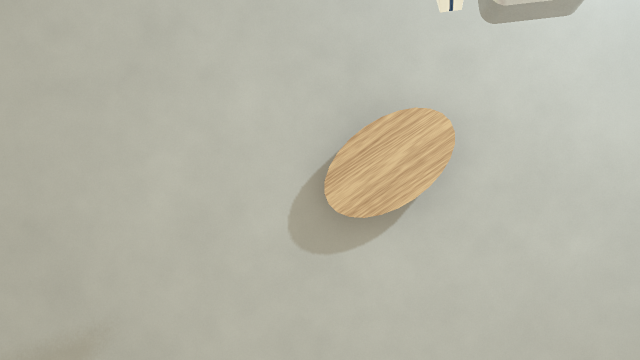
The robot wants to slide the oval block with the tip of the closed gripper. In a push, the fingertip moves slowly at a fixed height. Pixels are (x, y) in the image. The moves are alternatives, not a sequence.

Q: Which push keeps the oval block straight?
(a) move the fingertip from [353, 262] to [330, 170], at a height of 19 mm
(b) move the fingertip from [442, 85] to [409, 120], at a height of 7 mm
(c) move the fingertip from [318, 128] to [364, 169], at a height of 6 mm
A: (b)

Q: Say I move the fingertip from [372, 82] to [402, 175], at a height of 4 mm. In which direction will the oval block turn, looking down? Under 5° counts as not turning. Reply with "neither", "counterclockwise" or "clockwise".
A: clockwise

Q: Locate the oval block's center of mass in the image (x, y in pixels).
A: [388, 163]

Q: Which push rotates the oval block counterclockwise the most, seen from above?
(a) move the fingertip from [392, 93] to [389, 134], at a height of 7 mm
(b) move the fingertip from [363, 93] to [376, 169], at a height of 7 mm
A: (b)
